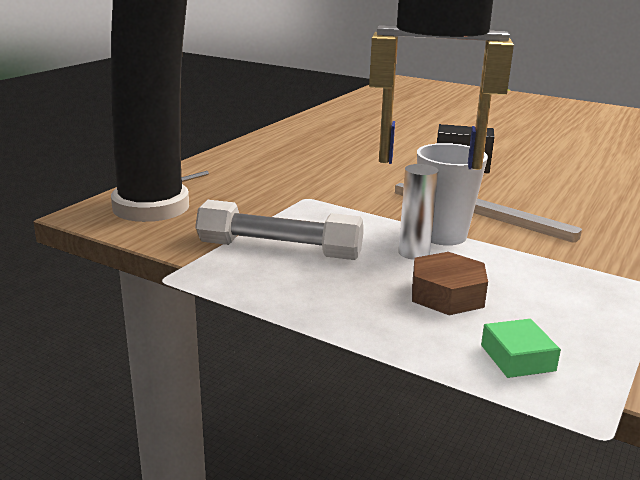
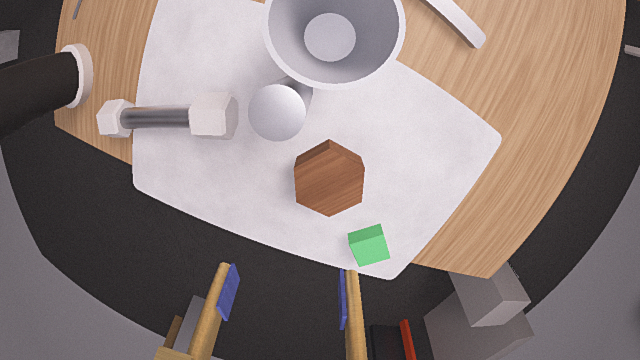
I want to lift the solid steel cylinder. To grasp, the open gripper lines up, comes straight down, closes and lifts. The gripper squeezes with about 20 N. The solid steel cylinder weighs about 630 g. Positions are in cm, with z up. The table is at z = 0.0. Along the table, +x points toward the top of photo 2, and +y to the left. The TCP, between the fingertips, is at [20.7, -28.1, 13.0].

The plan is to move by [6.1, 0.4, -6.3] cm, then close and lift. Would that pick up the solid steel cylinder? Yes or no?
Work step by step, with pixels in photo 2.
Open fingertips: [242, 145] and [332, 145]
Their height above the table: 6.7 cm
Way in: clear.
Between the pads: nothing. They close 0.4 cm to the side of it.
Answer: No

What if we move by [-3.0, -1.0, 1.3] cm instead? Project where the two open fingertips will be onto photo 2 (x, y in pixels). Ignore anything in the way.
[256, 312] and [350, 316]

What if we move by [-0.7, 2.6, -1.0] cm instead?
[211, 263] and [299, 271]

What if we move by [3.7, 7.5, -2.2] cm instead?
[146, 201] and [221, 206]

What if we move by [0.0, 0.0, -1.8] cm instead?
[244, 252] and [337, 256]

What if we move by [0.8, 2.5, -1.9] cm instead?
[210, 240] and [300, 246]

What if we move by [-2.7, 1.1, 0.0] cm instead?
[232, 292] and [321, 299]

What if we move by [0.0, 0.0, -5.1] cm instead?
[254, 222] and [335, 225]

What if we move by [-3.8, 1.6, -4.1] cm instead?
[242, 261] and [315, 266]
